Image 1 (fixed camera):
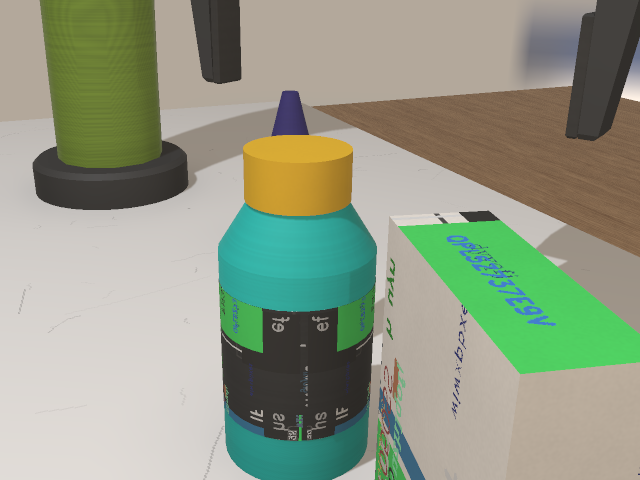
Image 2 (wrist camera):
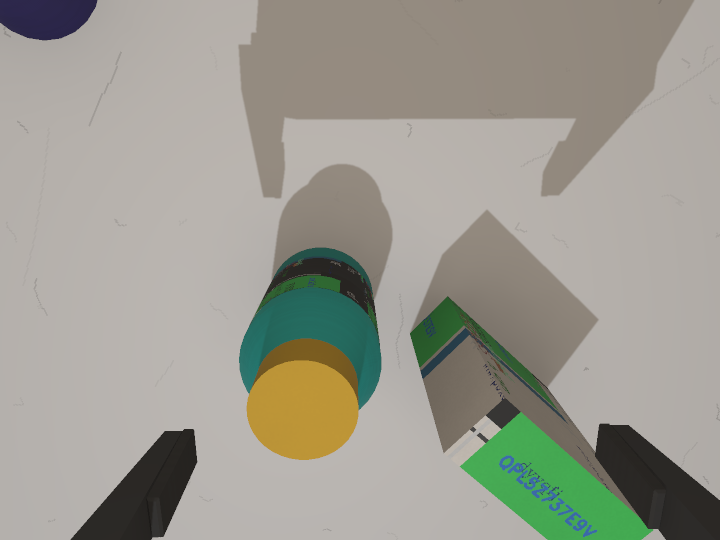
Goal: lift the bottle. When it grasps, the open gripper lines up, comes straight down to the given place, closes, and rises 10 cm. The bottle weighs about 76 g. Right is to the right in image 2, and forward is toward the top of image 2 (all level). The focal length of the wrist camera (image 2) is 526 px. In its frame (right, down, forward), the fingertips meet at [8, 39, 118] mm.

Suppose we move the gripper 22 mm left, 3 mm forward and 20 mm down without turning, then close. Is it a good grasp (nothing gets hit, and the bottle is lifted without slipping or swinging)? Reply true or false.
true
